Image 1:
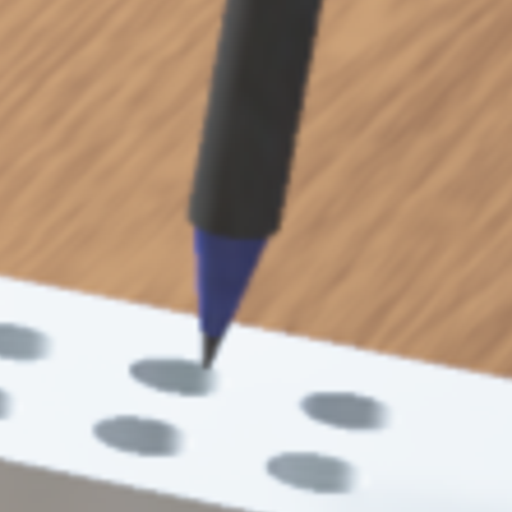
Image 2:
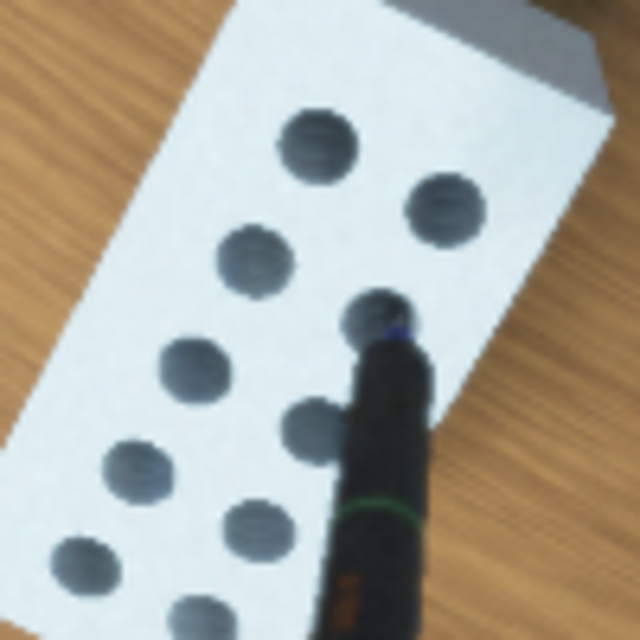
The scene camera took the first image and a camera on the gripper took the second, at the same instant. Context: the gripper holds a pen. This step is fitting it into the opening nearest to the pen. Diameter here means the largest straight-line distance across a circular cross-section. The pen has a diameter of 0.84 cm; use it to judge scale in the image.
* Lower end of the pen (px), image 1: (206, 367)
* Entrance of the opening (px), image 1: (142, 436)
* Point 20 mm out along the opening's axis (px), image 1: (178, 233)
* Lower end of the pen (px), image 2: (399, 321)
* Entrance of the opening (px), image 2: (380, 324)
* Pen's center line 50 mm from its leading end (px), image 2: (375, 546)
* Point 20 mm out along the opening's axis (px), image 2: (370, 398)
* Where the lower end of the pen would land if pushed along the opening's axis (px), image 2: (402, 294)
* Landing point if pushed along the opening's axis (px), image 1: (191, 448)

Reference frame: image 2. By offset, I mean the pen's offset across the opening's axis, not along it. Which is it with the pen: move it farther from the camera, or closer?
Move it farther from the camera, 4.2 mm.

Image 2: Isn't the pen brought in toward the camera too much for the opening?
Yes

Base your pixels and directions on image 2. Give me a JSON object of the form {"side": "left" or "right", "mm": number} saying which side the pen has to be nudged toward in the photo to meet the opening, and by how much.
{"side": "left", "mm": 2.1}

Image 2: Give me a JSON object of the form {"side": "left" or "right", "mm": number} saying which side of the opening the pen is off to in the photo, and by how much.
{"side": "right", "mm": 2.1}

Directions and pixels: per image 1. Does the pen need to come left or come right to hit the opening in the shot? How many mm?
Left, 4.6 mm
